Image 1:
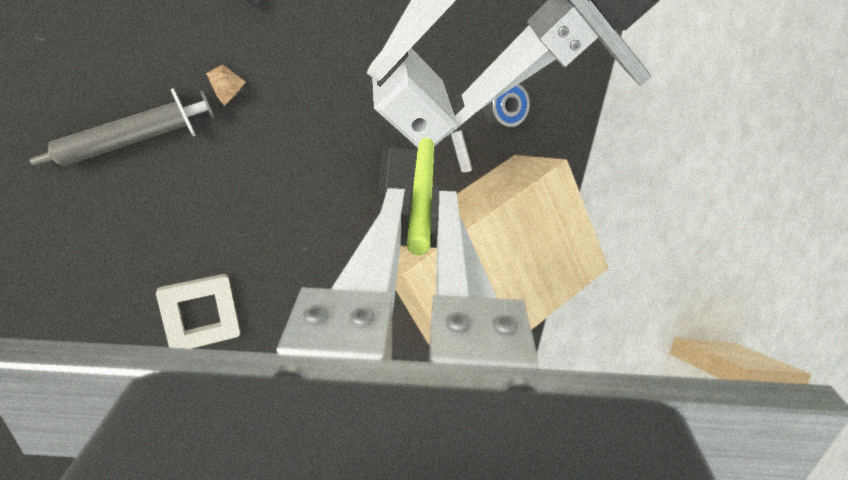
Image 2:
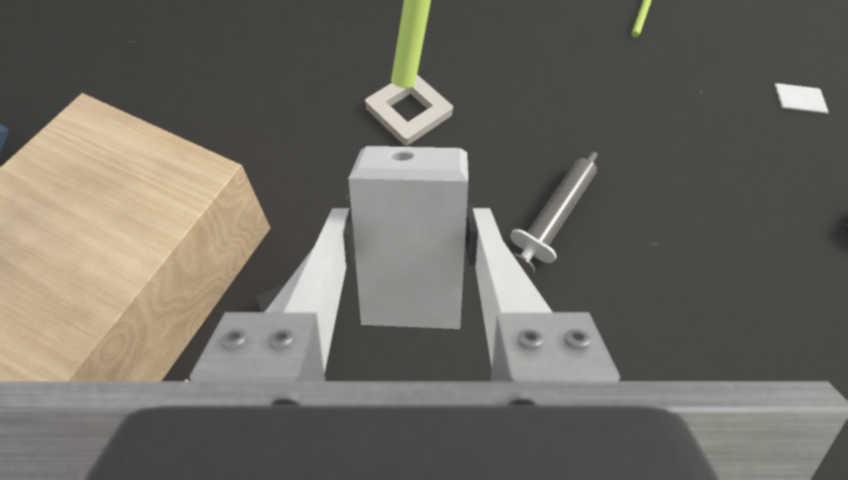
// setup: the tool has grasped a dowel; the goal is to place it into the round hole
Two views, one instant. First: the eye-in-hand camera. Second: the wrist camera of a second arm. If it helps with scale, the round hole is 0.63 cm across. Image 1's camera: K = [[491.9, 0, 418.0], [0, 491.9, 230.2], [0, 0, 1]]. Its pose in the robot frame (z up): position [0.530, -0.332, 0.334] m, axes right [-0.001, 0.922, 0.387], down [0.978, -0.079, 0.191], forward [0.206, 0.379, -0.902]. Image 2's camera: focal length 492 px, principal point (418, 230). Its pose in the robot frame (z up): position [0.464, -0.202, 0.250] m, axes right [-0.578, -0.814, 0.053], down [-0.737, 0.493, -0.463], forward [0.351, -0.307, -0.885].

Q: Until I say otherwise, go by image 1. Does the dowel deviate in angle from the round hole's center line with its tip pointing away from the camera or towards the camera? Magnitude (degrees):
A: Away, 9°

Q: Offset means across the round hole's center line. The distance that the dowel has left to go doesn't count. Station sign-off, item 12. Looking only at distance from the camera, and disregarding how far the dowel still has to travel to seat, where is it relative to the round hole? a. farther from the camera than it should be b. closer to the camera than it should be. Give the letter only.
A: b

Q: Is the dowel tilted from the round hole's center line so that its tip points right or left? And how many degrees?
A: Right, 6°

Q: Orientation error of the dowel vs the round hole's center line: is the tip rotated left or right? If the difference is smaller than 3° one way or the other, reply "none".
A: Right

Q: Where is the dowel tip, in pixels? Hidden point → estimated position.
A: (426, 144)

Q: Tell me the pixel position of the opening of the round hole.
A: (419, 125)

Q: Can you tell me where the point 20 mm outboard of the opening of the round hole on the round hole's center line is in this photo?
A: (424, 149)

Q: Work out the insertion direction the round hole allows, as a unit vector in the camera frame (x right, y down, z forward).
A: [-0.09, -0.62, 0.78]

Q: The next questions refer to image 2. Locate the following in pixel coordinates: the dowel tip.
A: (402, 85)

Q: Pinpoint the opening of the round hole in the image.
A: (401, 155)

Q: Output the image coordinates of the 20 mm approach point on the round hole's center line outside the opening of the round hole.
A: (399, 82)

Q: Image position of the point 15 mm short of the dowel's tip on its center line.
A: (413, 22)

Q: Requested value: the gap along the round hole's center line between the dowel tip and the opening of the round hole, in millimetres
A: 19.6 mm

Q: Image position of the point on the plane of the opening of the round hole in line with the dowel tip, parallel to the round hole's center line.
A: (404, 158)

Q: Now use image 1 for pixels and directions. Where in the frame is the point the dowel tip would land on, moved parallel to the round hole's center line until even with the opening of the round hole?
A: (421, 121)
